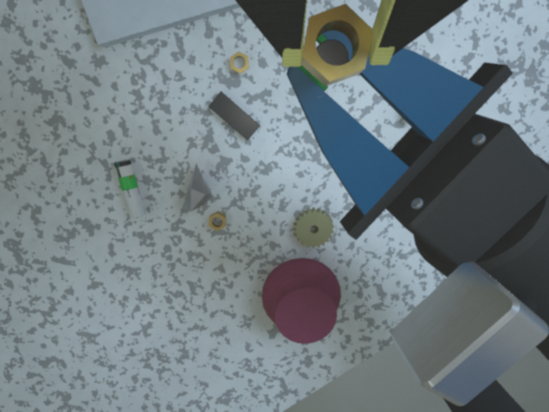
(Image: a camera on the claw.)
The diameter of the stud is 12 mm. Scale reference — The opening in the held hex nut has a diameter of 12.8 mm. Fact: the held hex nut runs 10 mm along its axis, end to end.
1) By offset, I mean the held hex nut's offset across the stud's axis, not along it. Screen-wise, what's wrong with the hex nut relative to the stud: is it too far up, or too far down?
It's too far up on the screen.
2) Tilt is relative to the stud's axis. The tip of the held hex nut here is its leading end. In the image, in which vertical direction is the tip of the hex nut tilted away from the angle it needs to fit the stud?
Down
